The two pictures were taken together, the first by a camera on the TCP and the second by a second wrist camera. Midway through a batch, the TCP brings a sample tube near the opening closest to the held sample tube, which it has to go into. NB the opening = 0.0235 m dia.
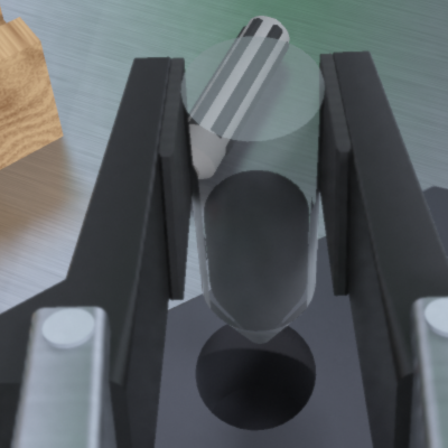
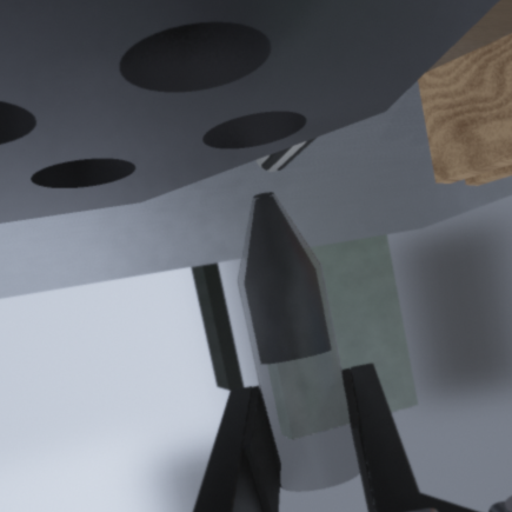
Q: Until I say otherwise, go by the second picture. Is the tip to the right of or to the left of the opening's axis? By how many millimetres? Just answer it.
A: 0.9 mm left
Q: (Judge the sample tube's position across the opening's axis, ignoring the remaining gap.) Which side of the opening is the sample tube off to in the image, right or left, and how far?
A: Left, 0.9 mm
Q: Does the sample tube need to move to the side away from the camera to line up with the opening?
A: No
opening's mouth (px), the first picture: (255, 371)
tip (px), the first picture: (259, 331)
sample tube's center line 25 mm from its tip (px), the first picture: (257, 255)
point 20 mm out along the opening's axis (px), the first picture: (253, 317)
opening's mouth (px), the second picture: (254, 131)
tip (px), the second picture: (263, 195)
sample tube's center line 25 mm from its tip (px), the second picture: (285, 304)
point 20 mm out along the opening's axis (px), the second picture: (273, 221)
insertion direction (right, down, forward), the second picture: [-0.20, -0.98, -0.10]
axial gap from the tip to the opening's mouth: 13.7 mm
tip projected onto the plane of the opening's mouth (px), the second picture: (251, 133)
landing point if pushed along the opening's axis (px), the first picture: (260, 367)
